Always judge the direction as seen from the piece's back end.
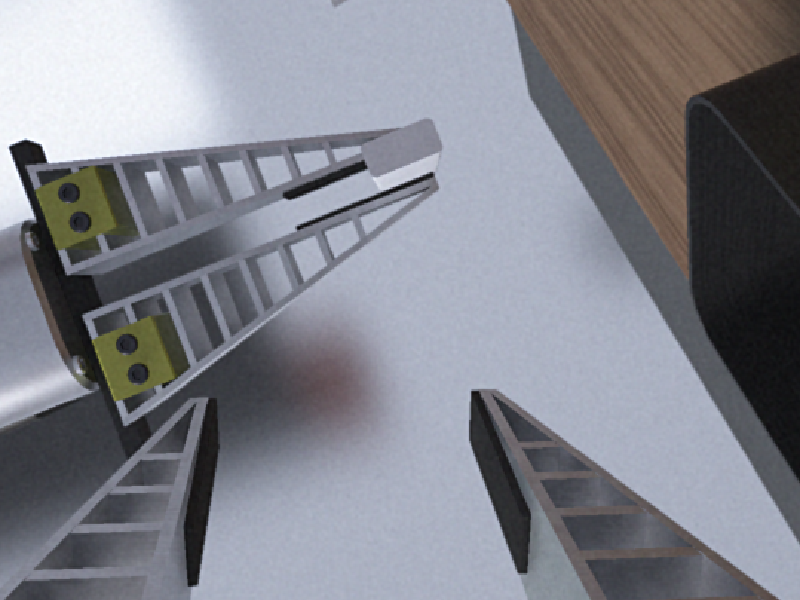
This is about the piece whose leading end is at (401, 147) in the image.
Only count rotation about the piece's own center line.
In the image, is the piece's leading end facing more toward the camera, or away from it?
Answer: Toward
